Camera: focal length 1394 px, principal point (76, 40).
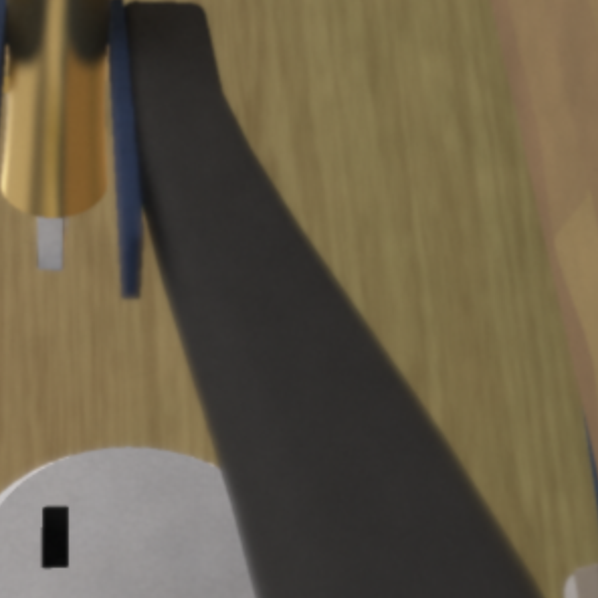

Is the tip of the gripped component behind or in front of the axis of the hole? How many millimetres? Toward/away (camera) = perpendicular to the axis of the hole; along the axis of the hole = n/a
Behind, 9.9 mm
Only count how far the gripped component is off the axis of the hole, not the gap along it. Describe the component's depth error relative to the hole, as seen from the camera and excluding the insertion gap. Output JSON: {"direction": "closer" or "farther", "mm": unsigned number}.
{"direction": "farther", "mm": 9.9}
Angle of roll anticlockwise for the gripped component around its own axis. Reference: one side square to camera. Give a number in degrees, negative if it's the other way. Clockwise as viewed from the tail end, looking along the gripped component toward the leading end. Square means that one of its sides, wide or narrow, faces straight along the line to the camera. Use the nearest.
-3
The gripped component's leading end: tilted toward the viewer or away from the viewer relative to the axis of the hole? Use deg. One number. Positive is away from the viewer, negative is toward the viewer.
-3
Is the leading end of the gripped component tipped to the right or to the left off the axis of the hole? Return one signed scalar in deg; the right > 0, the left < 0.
-2
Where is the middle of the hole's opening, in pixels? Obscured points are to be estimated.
(55, 536)
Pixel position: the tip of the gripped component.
(52, 248)
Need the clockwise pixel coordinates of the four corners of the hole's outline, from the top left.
(42, 506), (68, 506), (68, 568), (40, 568)
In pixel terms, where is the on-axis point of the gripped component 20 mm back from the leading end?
(57, 66)
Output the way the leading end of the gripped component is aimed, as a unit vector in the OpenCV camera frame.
[-0.03, 0.91, 0.42]
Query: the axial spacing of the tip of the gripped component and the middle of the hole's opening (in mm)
28.8 mm
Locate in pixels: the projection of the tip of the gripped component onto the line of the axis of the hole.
(49, 312)
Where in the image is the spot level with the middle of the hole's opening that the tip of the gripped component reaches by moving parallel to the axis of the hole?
(57, 464)
